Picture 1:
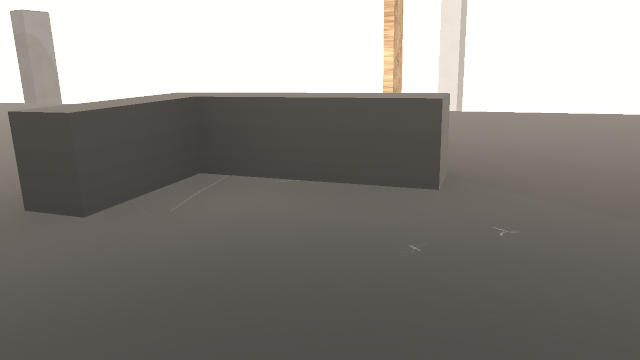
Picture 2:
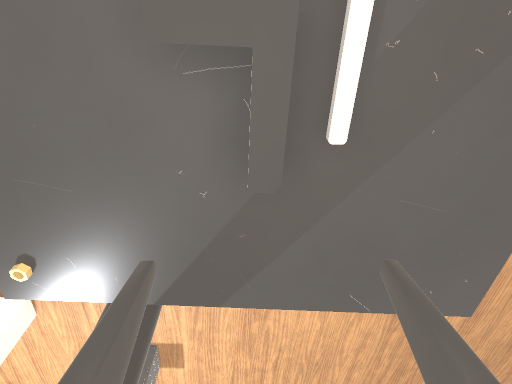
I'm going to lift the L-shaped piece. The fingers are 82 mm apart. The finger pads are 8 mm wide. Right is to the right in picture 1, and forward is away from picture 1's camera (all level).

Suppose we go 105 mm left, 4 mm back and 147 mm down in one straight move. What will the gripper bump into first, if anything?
The L-shaped piece
